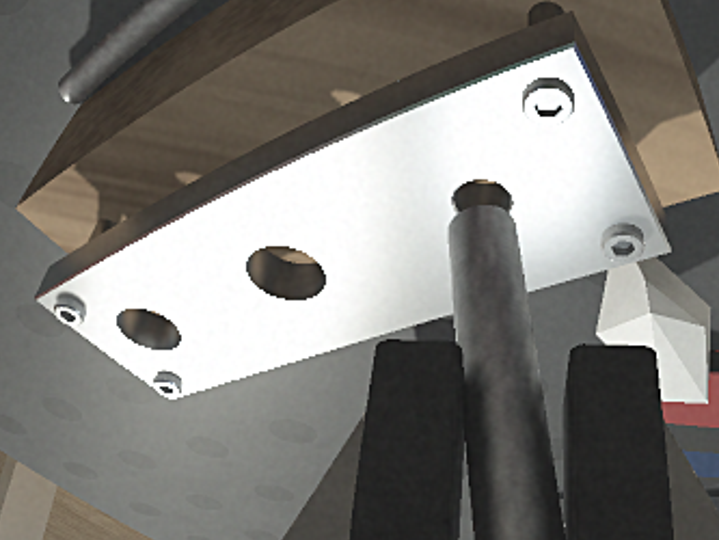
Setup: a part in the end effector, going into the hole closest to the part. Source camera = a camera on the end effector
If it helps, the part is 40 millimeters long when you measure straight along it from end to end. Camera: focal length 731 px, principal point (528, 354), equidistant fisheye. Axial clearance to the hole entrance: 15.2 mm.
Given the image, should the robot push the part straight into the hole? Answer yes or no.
No. Swing the part's back end 8 degrees left, pivoting on its tip. Shift the part 10.4 mm away from the camera. Then push it straight in.

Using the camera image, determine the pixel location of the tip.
(482, 230)

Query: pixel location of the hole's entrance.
(482, 202)

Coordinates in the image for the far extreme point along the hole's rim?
(480, 222)

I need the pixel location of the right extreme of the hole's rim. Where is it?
(510, 204)

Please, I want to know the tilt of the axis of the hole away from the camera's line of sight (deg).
43

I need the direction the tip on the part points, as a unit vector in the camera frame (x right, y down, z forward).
[-0.12, -0.82, 0.56]

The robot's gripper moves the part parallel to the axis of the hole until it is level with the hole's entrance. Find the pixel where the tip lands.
(488, 139)
